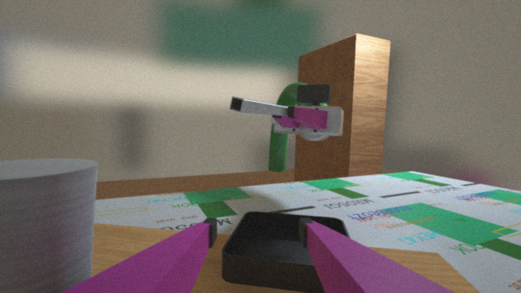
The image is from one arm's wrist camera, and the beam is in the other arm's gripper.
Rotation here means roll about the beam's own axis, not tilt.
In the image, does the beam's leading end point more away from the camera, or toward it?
Toward
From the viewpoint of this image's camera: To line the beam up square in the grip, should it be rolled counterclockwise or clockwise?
Counterclockwise
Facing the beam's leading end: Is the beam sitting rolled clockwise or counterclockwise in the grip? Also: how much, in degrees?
Clockwise, 13 degrees
